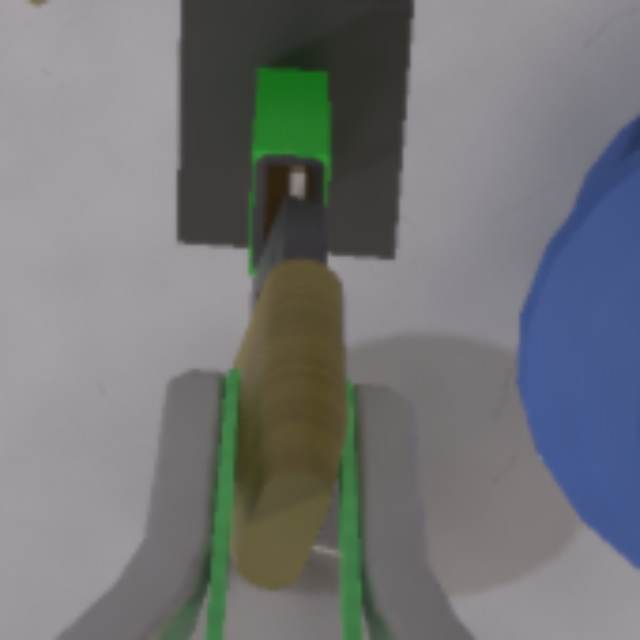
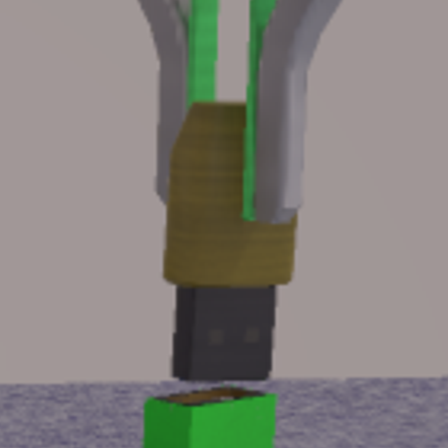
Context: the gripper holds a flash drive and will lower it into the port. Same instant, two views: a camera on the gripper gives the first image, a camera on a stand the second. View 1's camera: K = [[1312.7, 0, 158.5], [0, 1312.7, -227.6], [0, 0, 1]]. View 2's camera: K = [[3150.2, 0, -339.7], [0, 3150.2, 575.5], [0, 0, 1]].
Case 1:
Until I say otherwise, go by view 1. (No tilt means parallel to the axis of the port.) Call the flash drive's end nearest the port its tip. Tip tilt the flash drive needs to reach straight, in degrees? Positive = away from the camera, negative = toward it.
+2°
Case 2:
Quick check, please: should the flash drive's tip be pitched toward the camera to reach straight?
No
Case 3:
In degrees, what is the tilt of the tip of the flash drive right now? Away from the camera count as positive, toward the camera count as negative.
-2°
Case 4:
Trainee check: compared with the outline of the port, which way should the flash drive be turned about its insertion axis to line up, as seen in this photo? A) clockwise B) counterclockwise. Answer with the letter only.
B
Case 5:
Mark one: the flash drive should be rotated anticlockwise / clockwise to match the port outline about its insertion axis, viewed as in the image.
anticlockwise
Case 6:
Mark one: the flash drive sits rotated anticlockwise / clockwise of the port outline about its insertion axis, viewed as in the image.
clockwise
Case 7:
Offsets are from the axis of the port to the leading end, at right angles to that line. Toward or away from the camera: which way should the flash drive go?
Toward the camera
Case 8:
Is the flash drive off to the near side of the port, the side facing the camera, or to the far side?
far
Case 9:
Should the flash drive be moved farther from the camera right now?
No
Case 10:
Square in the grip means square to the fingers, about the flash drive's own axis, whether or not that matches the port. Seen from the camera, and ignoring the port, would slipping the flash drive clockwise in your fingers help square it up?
No
